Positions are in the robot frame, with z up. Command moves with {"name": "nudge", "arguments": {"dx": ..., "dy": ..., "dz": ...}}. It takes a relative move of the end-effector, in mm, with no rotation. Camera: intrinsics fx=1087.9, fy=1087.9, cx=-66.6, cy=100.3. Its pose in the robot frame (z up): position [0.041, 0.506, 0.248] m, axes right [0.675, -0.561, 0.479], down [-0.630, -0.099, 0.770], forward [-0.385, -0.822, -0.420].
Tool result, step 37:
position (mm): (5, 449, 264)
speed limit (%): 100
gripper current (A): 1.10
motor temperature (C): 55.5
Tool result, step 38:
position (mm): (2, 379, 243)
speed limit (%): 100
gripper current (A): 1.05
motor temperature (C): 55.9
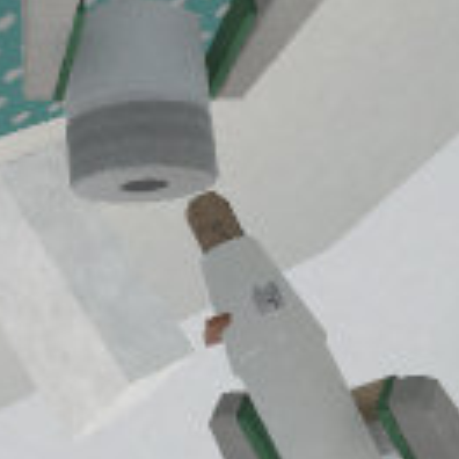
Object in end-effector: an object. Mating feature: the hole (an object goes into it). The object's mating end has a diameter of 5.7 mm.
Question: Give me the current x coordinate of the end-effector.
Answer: 2 mm
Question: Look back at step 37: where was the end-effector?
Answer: (5, 449, 264)
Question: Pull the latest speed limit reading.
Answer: 100%
